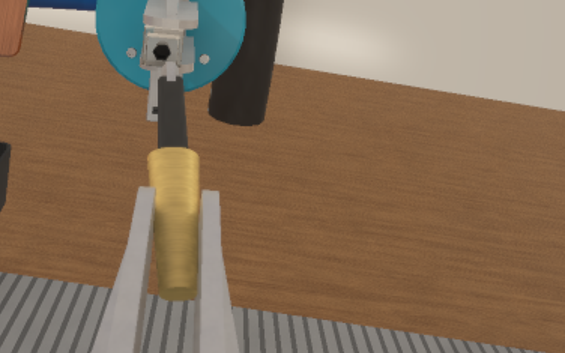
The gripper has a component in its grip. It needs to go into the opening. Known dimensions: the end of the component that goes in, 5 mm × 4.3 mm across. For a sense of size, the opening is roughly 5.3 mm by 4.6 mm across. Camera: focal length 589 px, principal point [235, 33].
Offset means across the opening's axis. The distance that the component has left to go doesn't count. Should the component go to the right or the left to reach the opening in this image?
The left

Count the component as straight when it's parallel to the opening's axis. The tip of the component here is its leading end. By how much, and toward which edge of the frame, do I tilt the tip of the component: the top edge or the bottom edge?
19° toward the bottom edge

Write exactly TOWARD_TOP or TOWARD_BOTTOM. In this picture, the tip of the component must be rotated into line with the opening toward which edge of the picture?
TOWARD_BOTTOM

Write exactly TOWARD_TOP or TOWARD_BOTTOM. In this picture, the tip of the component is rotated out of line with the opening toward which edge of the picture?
TOWARD_TOP

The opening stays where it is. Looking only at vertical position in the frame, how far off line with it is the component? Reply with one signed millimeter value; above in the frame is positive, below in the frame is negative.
-2.9 mm

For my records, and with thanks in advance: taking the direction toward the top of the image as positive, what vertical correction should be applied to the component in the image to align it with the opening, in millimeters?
+2.9 mm

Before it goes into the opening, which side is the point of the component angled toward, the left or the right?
It's angled toward the left.

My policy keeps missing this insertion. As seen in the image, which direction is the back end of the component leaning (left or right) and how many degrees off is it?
Right, 2 degrees
